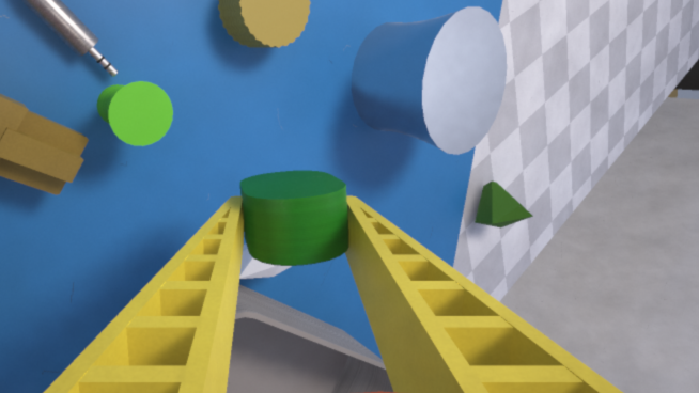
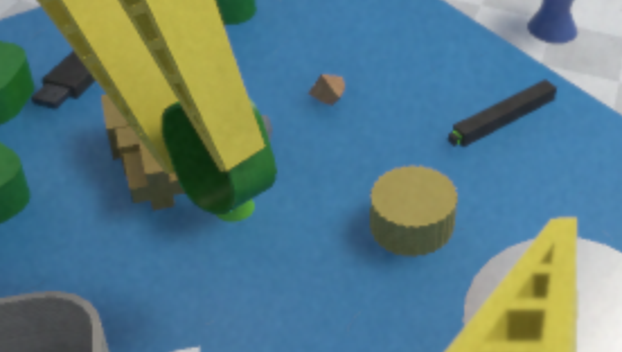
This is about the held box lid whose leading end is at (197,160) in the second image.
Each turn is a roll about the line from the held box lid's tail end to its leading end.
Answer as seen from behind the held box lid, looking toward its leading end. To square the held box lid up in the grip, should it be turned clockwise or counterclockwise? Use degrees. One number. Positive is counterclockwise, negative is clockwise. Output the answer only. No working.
-9
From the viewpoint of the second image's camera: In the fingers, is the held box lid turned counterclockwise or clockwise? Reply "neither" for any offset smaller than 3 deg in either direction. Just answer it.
Clockwise
